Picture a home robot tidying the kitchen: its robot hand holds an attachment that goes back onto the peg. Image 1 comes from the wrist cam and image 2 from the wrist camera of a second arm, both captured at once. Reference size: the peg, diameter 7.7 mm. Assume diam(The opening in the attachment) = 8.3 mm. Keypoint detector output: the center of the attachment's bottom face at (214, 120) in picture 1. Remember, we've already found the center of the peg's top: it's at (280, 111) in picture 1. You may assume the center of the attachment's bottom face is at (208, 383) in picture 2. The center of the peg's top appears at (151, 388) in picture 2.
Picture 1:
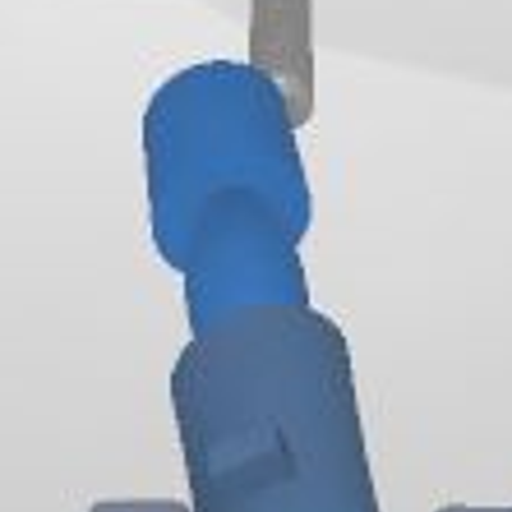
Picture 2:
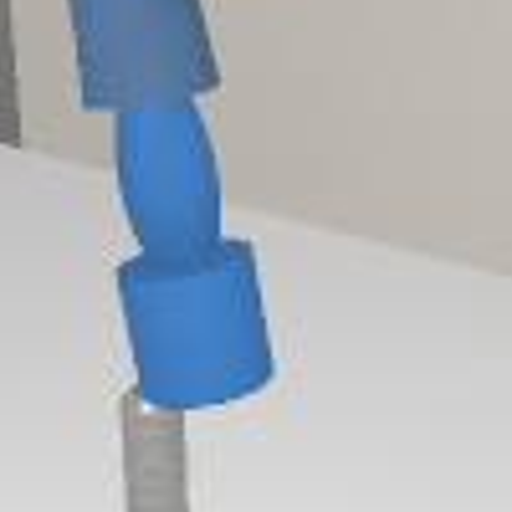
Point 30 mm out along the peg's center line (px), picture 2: (138, 144)
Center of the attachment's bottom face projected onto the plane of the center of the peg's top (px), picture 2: (208, 394)
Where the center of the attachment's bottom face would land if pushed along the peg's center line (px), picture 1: (215, 112)
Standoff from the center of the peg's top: 1.4 mm
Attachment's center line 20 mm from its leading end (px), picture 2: (176, 221)
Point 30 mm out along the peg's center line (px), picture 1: (279, 317)

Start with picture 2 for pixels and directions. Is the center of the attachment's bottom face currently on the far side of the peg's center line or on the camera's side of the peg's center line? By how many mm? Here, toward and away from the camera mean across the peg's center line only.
2.7 mm to the camera's side

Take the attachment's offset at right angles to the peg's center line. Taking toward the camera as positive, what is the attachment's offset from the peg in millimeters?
2.7 mm
